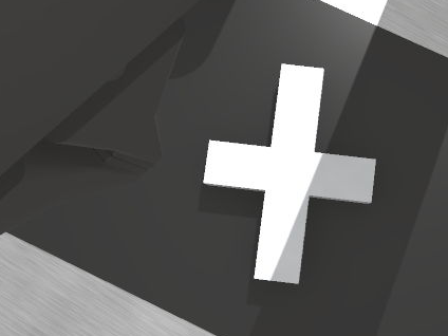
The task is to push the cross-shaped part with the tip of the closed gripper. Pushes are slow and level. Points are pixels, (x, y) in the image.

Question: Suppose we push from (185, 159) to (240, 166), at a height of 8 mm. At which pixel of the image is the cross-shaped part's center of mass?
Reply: (290, 172)

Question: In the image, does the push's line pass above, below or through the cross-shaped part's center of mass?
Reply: Through it

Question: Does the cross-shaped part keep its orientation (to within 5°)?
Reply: Yes.
